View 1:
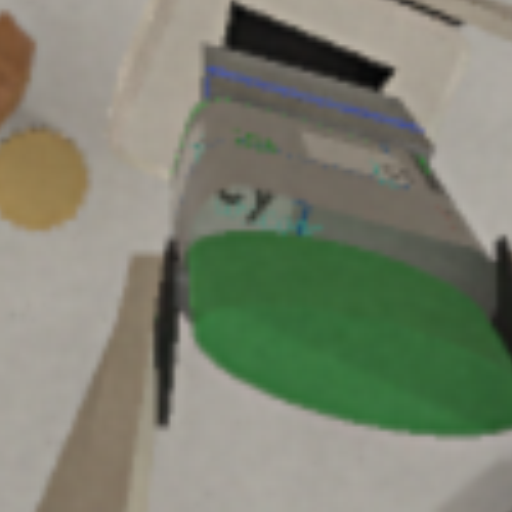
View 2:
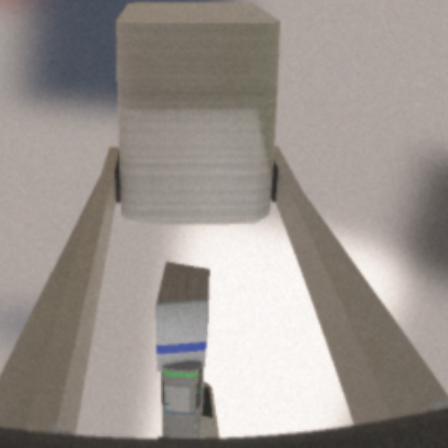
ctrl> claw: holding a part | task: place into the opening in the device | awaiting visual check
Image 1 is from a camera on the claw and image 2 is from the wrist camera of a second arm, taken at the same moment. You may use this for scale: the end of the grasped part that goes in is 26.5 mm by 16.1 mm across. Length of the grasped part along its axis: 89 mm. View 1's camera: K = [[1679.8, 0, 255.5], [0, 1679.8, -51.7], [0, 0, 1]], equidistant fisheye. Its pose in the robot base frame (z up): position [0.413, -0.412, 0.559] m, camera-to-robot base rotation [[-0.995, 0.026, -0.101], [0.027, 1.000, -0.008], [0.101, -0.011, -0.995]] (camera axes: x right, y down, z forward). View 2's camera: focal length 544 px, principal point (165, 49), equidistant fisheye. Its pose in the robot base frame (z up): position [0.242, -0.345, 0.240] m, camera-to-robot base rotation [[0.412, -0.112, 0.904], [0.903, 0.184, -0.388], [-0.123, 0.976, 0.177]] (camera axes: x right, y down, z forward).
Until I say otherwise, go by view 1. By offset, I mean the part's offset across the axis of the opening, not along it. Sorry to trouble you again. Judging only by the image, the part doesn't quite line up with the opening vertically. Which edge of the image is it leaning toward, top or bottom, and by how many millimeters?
Top, 1 mm
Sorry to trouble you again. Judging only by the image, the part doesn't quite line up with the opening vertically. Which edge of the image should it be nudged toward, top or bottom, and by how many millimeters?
Bottom, 1 mm
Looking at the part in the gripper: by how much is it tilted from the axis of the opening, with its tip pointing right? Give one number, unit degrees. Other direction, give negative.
-1
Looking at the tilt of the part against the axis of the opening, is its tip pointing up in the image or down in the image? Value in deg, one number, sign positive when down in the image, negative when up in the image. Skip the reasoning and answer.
-1
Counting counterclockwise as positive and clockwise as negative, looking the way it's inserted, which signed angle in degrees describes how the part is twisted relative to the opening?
6°
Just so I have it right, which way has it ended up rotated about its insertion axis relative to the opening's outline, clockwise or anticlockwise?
Anticlockwise
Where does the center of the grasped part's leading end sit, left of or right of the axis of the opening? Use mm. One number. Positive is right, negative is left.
-4
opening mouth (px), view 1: (292, 85)
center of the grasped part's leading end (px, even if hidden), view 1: (283, 127)
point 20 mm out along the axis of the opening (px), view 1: (302, 111)
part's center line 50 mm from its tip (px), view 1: (320, 235)
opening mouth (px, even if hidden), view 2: (185, 189)
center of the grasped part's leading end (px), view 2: (184, 281)
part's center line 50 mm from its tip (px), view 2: (183, 386)
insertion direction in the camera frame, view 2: [0.00, -0.98, -0.18]
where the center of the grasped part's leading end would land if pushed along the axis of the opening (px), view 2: (186, 184)
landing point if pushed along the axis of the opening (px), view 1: (268, 78)
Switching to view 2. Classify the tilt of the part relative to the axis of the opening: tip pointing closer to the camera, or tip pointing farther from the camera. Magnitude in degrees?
farther, 1°
